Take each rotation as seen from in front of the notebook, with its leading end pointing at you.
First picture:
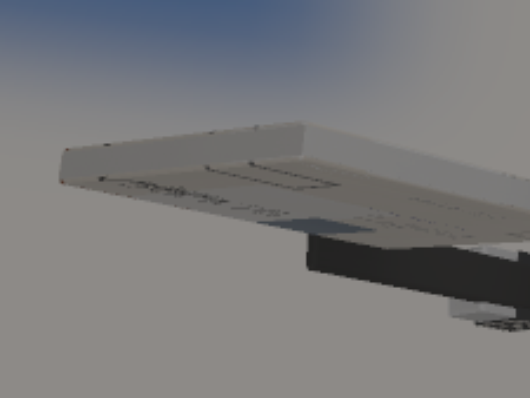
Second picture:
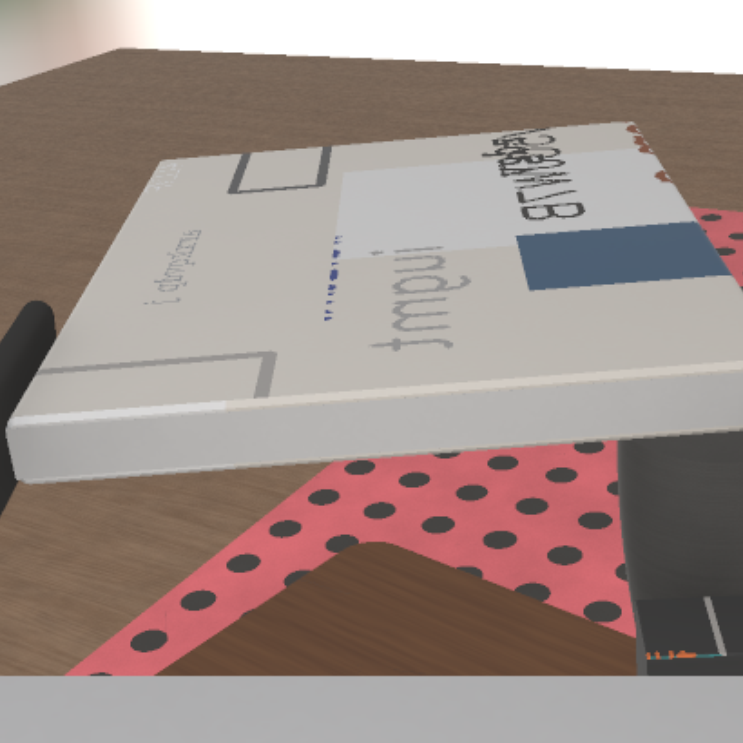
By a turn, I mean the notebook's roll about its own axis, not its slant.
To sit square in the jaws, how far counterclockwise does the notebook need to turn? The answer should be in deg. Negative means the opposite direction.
5
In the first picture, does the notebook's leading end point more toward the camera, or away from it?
Toward
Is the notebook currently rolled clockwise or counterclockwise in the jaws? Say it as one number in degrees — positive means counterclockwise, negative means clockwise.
-5
